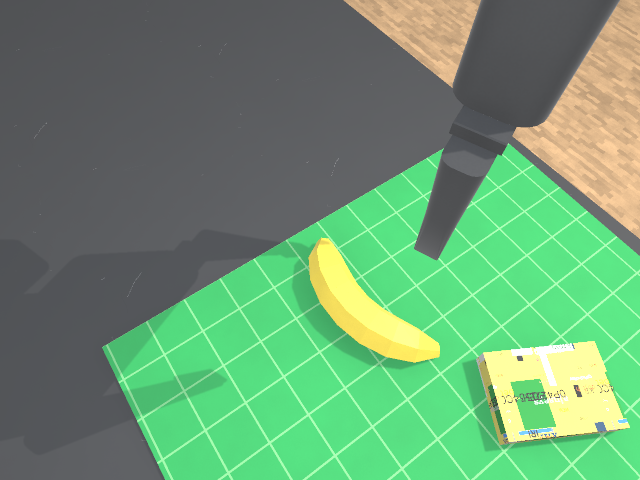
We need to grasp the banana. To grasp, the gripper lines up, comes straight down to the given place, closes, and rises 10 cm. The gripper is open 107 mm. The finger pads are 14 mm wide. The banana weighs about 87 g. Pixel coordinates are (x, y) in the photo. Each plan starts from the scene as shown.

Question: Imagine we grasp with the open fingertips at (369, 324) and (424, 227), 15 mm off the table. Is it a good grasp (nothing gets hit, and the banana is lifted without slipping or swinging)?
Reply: No.

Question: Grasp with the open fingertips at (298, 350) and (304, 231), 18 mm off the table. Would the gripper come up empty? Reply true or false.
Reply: true

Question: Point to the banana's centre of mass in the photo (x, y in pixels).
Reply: (359, 305)

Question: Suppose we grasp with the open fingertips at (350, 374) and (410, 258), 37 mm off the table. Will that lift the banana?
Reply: No

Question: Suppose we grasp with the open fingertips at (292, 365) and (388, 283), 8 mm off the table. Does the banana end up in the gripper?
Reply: Yes.

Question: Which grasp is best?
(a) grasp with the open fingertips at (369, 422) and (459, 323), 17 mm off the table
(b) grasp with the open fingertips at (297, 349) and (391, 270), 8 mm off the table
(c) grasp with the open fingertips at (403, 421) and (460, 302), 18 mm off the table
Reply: (b)
